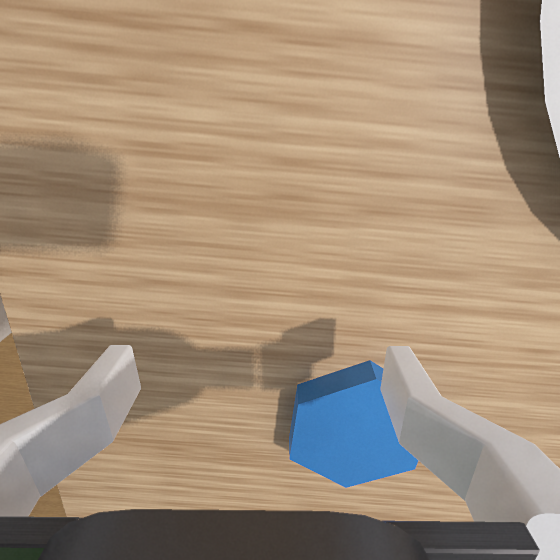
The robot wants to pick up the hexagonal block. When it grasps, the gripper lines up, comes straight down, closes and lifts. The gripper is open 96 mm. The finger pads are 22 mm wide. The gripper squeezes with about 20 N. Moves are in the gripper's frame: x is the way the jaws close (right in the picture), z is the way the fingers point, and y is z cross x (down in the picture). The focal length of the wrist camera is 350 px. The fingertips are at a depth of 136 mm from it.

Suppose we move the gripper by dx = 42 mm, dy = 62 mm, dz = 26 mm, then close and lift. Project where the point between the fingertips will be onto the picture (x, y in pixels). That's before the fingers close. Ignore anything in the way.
[345, 429]

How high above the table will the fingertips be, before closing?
9 mm

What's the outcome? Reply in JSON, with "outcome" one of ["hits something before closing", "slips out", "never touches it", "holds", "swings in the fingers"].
{"outcome": "holds"}

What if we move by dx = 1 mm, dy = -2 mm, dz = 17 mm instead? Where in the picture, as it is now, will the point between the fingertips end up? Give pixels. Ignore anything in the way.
[265, 339]

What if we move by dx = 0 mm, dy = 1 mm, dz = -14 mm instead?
[256, 396]

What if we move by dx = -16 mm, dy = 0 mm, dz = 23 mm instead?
[228, 334]
